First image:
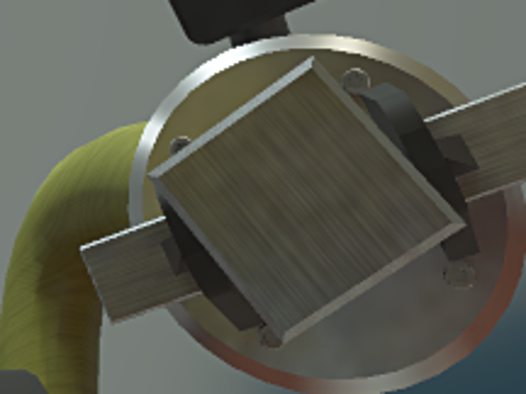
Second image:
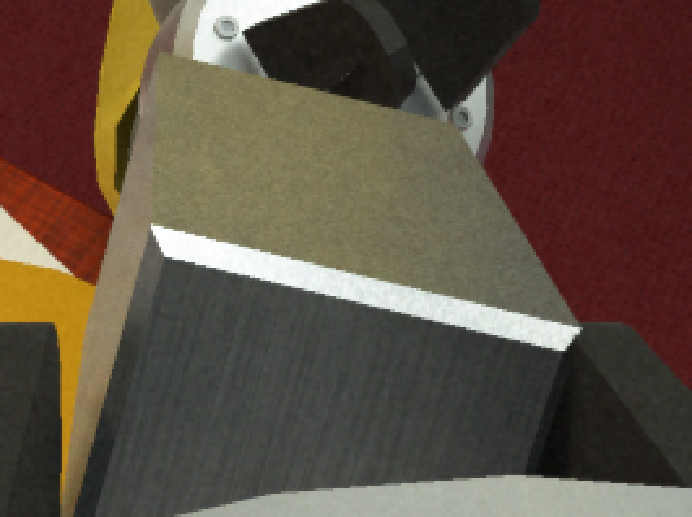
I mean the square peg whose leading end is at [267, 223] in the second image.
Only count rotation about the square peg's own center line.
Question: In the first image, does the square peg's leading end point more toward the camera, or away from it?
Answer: Toward
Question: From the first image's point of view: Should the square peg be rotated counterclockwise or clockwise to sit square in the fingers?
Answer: Clockwise
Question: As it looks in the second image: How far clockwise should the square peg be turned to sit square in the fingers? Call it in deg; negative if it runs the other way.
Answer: -14
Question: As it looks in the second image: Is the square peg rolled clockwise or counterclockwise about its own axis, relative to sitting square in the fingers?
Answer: Clockwise
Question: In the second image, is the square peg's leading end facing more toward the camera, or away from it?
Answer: Away
